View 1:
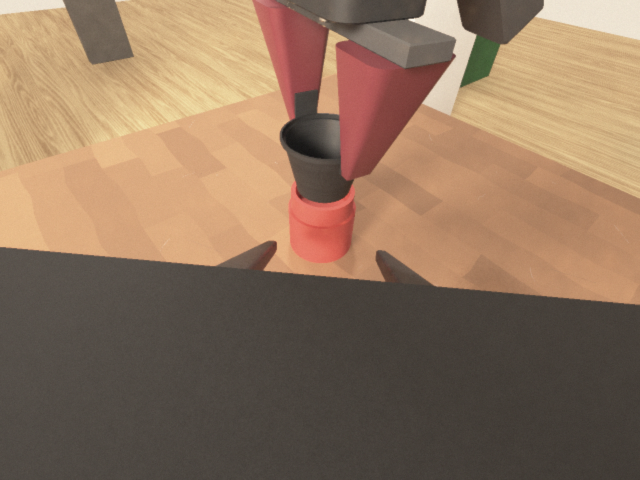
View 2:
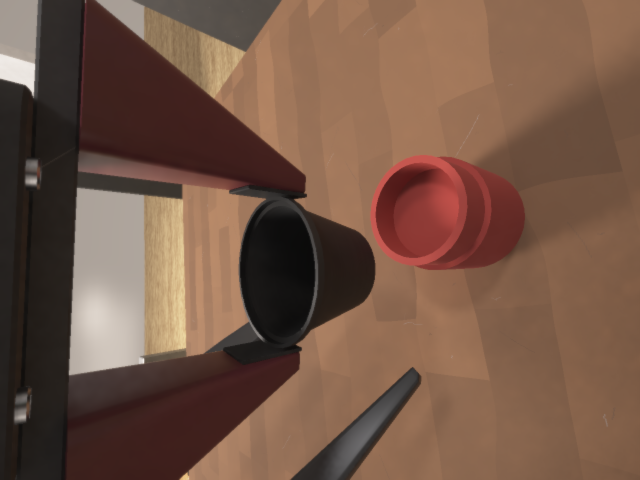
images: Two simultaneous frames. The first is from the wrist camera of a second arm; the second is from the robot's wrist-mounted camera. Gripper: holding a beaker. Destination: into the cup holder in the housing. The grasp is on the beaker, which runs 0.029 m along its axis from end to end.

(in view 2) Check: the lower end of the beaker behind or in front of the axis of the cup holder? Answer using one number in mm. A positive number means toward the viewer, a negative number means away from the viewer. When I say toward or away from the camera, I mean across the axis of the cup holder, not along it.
-11
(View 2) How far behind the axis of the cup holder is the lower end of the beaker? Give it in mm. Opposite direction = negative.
11
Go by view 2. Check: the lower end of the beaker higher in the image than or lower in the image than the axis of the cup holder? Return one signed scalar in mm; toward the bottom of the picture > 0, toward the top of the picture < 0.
21
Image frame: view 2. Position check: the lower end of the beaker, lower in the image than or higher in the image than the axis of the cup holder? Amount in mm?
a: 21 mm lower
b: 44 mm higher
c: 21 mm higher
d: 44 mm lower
a
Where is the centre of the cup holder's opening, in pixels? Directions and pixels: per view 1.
(322, 189)
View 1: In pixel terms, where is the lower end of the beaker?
(323, 186)
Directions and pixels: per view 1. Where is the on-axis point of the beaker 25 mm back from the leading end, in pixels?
(325, 142)
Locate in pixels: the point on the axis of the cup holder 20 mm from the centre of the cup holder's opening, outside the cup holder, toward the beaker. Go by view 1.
(324, 161)
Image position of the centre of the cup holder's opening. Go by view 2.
(412, 210)
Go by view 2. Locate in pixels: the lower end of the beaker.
(344, 267)
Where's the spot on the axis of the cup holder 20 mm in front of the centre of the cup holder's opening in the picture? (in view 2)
(375, 204)
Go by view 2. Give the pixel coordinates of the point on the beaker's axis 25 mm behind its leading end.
(283, 270)
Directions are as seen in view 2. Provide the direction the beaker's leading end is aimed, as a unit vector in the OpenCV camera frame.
[0.77, 0.03, 0.64]
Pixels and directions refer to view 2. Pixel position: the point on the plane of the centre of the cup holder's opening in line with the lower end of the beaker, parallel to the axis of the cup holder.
(383, 266)
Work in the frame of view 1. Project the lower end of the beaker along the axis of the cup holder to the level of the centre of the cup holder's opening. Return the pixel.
(322, 216)
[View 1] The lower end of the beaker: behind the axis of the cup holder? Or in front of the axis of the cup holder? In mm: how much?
in front, 24 mm
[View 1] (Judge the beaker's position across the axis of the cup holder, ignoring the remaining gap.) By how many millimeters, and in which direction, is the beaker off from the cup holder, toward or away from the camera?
24 mm toward the camera
